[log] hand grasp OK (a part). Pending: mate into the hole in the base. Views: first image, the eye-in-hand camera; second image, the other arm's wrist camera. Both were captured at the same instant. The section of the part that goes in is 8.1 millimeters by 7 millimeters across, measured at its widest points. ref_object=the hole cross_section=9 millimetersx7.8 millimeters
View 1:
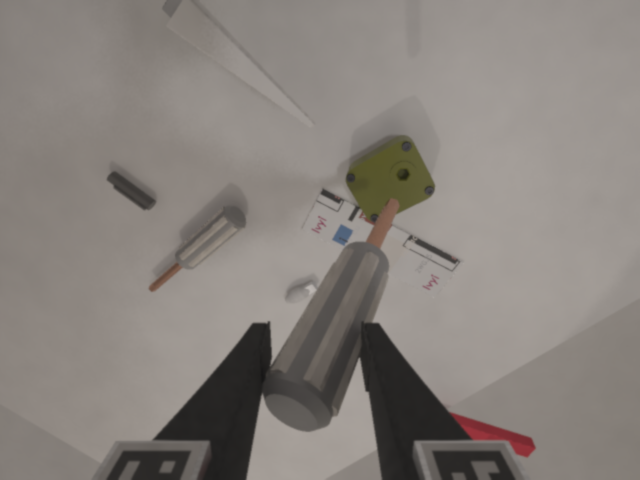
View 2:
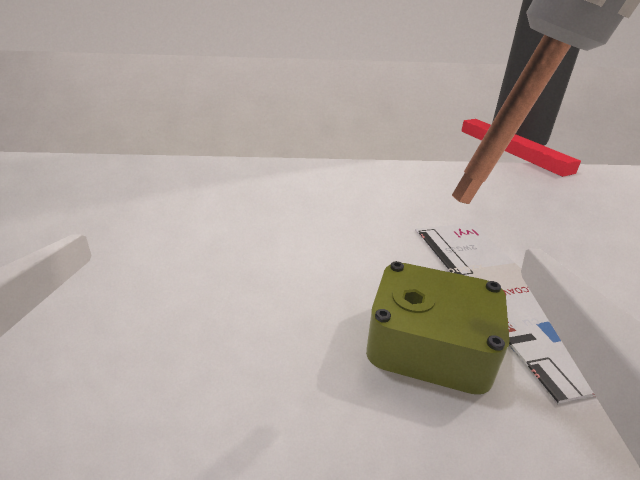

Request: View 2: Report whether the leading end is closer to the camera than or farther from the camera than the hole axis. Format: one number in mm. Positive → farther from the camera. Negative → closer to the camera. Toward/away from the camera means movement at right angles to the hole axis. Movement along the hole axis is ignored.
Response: -0.1
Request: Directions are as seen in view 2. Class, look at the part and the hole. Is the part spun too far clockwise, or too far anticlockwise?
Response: clockwise
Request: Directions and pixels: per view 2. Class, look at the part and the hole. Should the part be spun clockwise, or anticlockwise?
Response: anticlockwise
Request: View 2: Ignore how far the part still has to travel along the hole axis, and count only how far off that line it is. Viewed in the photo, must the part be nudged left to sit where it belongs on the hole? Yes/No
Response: Yes
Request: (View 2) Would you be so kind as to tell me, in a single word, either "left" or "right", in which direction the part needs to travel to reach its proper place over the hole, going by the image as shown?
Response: left
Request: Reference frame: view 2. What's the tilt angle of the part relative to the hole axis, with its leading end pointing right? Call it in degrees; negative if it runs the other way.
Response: -16
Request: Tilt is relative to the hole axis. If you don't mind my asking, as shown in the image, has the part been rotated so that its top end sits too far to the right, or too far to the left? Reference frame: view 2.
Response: Its top end sits 16° too far to the right.
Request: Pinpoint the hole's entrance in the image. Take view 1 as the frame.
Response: (403, 174)
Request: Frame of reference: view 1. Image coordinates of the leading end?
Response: (393, 203)
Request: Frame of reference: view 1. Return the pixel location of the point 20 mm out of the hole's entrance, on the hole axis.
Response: (404, 182)
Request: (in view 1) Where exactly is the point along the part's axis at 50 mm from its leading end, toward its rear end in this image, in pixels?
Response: (370, 250)
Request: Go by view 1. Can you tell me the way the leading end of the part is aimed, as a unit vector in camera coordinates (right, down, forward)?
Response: [0.38, -0.53, 0.75]
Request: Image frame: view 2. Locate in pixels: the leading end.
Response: (460, 198)
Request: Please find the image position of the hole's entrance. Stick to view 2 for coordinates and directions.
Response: (413, 296)
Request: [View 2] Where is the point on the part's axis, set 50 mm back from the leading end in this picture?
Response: (544, 62)
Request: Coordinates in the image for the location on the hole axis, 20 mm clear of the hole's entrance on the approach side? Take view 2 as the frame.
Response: (421, 259)
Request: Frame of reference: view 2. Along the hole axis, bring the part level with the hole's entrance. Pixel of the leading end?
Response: (435, 301)
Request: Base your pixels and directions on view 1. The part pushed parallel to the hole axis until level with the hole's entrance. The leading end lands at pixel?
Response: (390, 180)
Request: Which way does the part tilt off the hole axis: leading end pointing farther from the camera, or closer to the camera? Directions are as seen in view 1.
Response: closer
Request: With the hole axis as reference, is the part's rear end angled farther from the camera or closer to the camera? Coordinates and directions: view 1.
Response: farther
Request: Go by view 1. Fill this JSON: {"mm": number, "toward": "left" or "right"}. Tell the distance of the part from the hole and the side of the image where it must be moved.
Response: {"mm": 9.2, "toward": "right"}
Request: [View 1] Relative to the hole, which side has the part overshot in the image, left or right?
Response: Left
